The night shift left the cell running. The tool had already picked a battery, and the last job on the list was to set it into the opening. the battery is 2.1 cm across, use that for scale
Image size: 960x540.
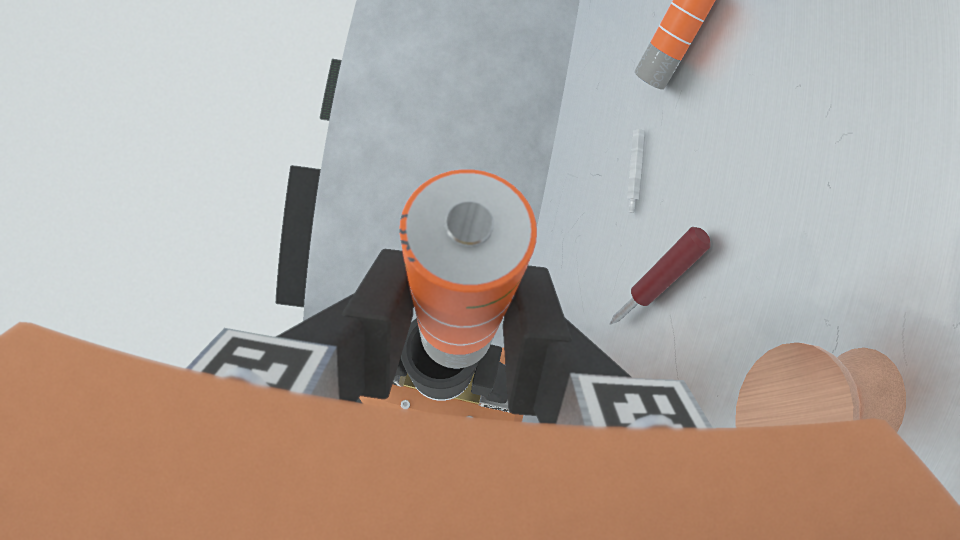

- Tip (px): [456, 333]
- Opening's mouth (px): [440, 348]
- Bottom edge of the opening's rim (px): [439, 378]
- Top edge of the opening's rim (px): [441, 319]
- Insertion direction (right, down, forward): [-0.08, 0.36, 0.93]
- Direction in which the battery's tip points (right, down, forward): [-0.08, 0.36, 0.93]

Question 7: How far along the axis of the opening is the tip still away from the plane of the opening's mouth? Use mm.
Can't tell exactly when looking along the axis: probably 25 to 42 mm. A side view would help.
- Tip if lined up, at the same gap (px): [439, 330]
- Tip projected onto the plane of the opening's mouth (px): [454, 351]

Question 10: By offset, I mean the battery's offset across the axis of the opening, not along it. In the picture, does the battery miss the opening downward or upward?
It misses downward in the picture.

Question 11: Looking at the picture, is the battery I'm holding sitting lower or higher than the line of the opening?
lower
